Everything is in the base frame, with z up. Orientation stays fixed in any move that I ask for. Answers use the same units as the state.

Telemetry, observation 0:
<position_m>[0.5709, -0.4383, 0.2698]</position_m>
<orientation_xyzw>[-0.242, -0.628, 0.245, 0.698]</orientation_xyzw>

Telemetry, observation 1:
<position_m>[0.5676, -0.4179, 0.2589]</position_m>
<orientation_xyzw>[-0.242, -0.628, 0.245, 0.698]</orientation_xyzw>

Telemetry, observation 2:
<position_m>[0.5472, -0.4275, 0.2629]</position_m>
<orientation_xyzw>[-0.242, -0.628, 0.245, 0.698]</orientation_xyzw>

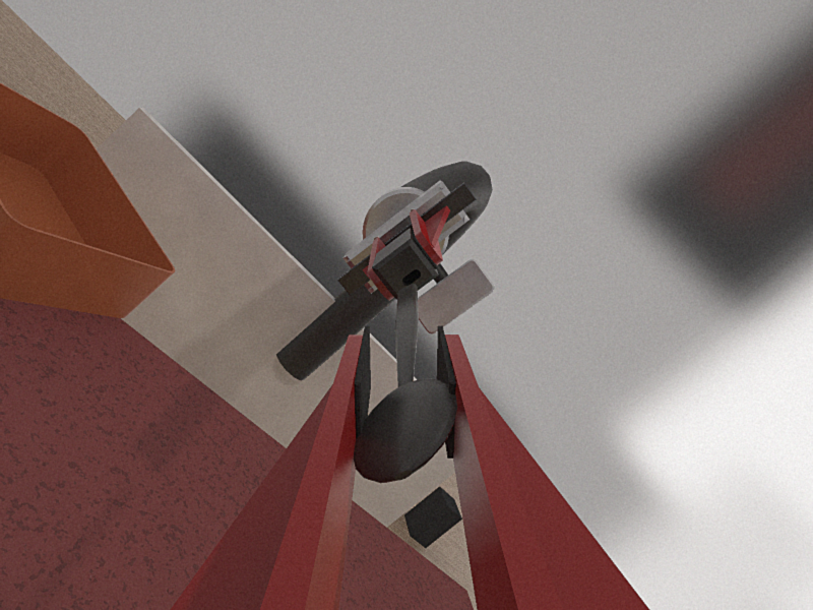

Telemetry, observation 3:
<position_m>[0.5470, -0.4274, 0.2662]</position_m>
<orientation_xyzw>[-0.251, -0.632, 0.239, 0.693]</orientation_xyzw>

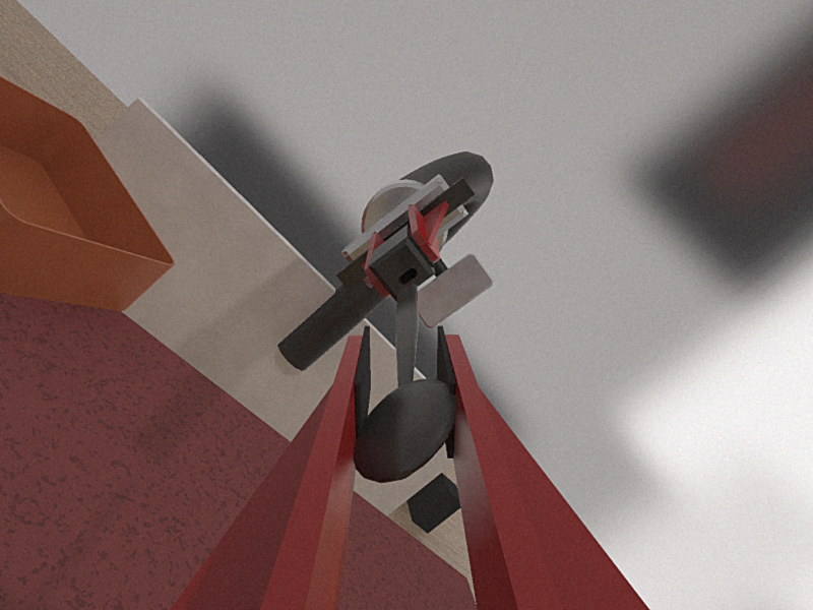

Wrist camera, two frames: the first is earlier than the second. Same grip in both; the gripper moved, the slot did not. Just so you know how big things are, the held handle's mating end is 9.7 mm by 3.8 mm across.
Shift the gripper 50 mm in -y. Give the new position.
[0.5470, -0.4774, 0.2662]

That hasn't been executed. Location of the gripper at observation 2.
[0.5472, -0.4275, 0.2629]
